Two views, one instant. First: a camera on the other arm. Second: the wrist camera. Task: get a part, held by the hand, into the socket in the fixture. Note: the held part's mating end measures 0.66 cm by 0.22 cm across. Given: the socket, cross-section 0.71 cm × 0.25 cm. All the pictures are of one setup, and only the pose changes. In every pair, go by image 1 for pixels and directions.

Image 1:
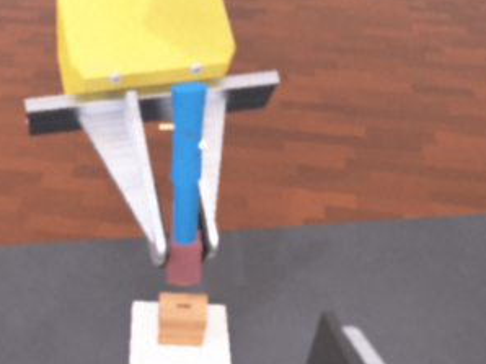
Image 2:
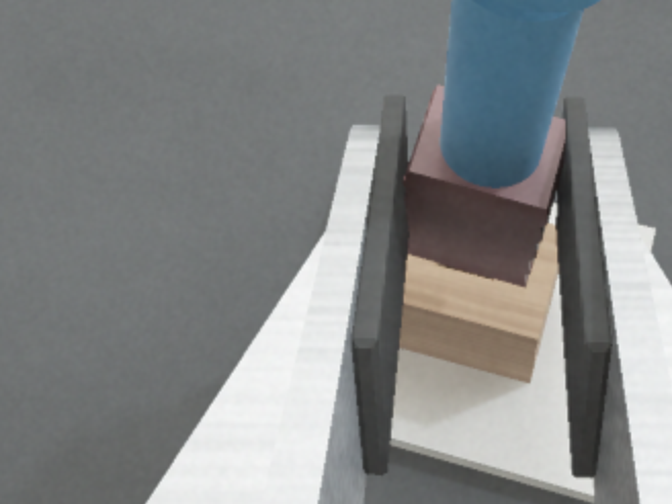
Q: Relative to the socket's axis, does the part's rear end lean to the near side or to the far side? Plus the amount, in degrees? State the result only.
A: Far side, 1 degree
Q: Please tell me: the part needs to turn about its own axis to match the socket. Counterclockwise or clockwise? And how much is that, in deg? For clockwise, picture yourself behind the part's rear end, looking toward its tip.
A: 0 degrees
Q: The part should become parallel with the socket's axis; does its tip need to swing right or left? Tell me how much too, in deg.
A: Left, 4 degrees
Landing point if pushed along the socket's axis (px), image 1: (180, 301)
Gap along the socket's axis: 11.9 mm

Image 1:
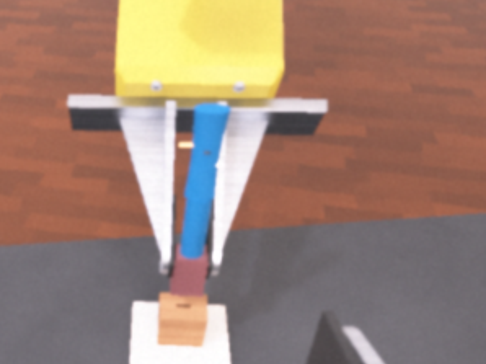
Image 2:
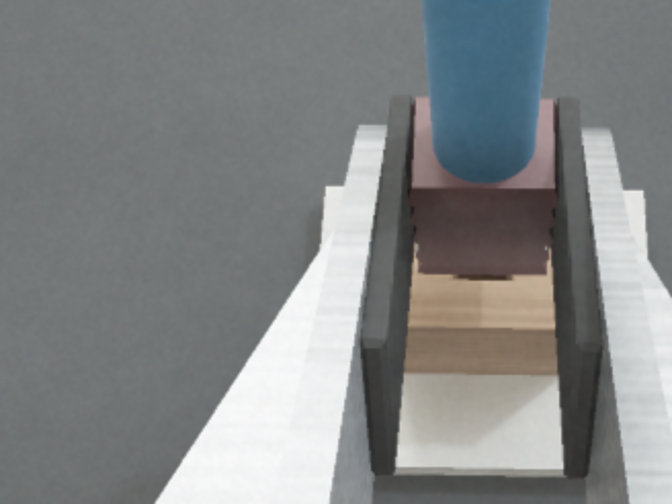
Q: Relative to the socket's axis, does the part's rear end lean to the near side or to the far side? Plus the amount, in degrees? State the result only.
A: 0 degrees
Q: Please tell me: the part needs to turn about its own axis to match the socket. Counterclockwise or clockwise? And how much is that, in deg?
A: 0 degrees
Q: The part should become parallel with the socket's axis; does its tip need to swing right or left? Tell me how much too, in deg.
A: 0 degrees
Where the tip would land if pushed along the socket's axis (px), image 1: (183, 305)
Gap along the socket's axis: 6.7 mm

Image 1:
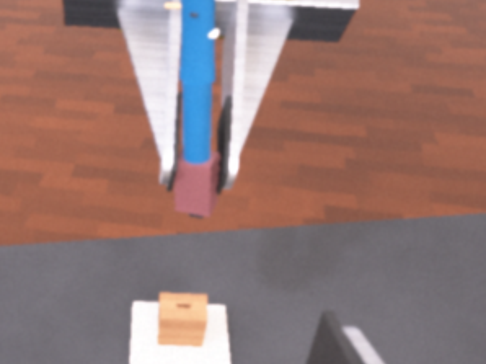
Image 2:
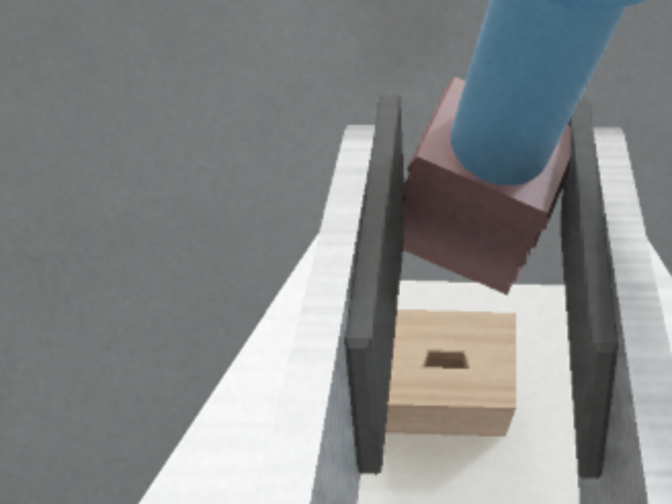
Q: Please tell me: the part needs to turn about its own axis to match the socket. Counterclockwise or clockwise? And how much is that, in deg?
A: Counterclockwise, 21 degrees
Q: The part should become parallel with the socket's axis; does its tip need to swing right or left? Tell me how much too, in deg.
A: Left, 6 degrees
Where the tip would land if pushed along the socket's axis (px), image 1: (183, 303)
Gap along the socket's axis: 49.8 mm

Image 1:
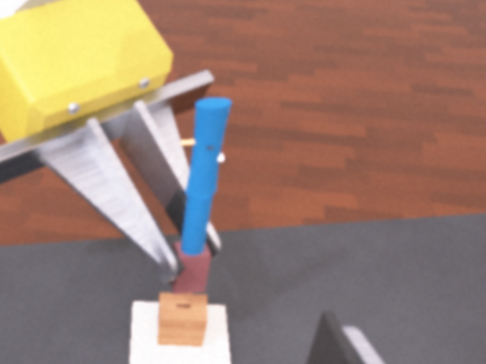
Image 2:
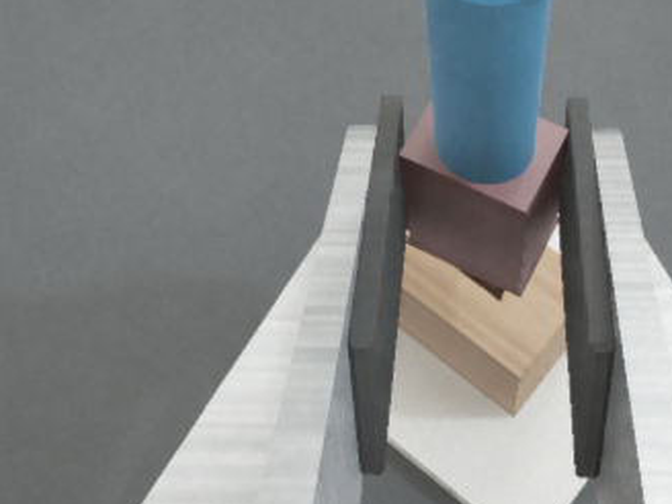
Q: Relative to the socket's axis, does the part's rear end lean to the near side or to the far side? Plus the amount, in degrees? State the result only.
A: 0 degrees
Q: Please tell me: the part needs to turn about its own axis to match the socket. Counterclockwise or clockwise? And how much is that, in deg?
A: Clockwise, 12 degrees
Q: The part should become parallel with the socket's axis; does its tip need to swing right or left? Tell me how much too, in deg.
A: 0 degrees
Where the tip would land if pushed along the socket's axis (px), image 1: (184, 305)
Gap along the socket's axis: 8.5 mm
